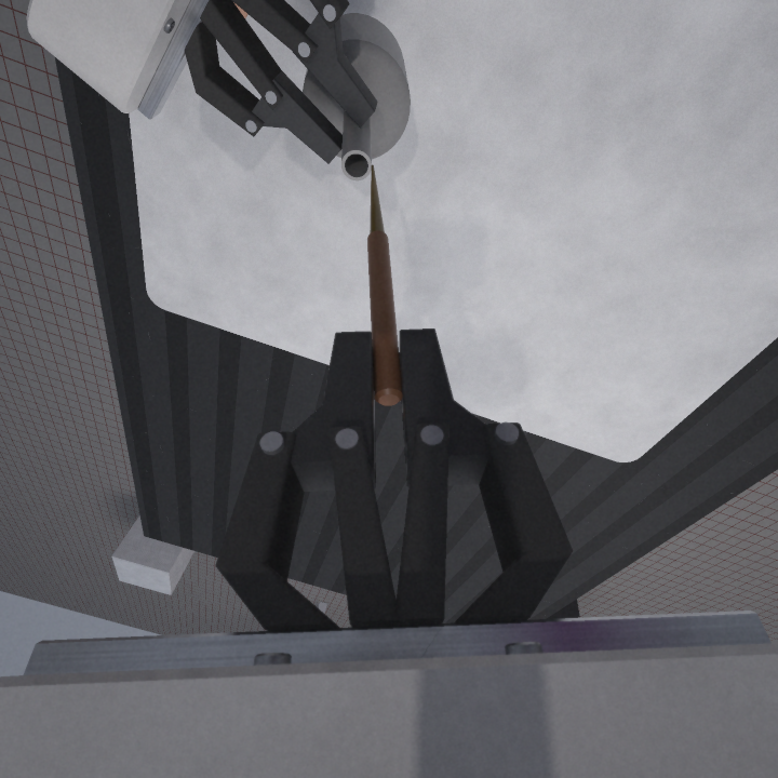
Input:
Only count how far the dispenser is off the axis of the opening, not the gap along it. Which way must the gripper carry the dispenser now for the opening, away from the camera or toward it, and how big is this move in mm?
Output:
Away from the camera, 4 mm.
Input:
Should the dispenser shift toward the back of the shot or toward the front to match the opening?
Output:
Toward the back
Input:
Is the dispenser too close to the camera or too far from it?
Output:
Too close
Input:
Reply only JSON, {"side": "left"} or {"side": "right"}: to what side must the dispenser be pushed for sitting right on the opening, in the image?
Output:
{"side": "left"}
